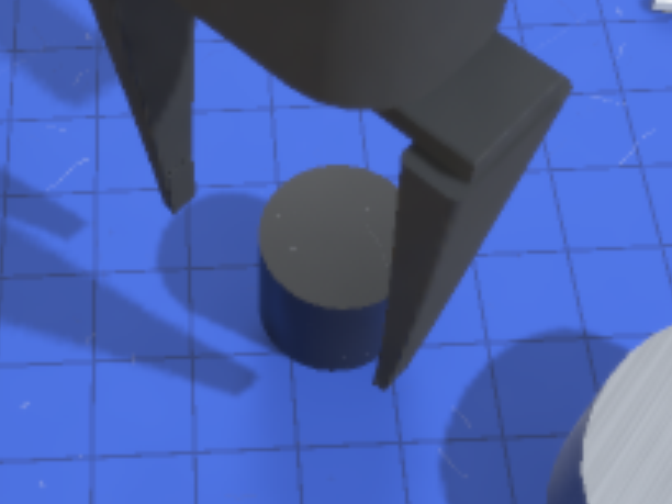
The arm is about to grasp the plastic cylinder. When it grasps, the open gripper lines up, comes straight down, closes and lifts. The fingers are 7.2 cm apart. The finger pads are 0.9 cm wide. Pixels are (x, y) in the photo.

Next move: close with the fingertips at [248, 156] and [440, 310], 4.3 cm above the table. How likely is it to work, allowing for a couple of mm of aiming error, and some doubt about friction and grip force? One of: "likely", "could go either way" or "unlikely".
could go either way
